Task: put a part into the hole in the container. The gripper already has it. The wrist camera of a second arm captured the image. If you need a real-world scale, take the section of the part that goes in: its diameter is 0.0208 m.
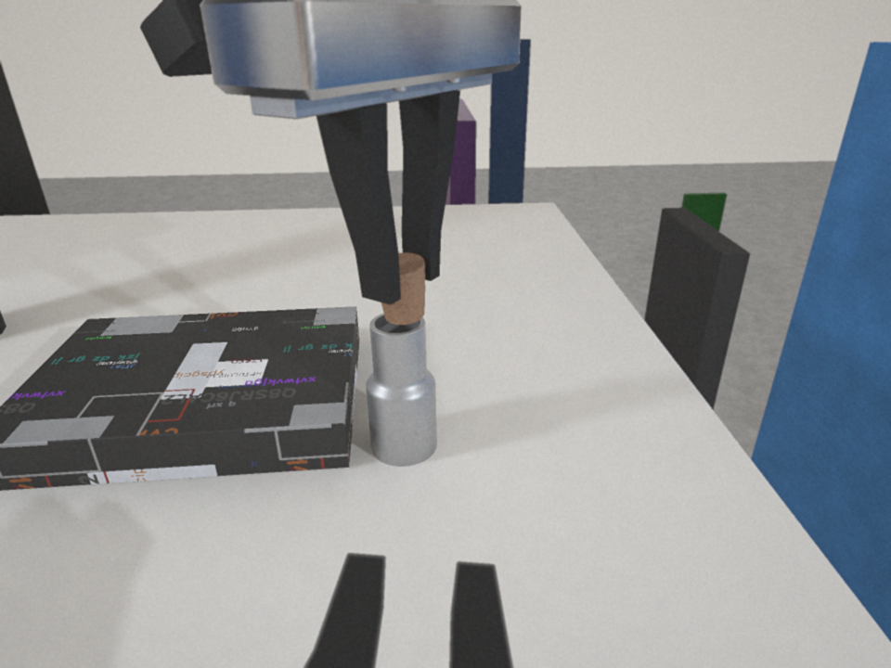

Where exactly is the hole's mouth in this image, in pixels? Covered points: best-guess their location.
[397, 322]
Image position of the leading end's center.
[404, 314]
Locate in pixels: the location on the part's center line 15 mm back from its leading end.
[401, 284]
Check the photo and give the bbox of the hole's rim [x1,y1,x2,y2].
[374, 312, 420, 333]
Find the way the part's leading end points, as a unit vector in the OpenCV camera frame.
[0.07, 0.84, 0.53]
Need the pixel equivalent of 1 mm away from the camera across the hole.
1.0
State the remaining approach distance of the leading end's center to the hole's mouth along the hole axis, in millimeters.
5.4 mm
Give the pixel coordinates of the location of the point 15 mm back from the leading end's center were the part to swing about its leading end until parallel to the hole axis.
[403, 283]
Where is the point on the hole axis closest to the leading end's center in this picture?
[396, 311]
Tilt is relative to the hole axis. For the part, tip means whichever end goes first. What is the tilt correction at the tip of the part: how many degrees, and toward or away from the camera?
4° toward the camera
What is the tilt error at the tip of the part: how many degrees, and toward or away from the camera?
4° away from the camera
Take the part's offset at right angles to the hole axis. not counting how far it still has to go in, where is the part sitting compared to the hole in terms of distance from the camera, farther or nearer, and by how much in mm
nearer, 3.2 mm
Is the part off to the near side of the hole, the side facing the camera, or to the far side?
near
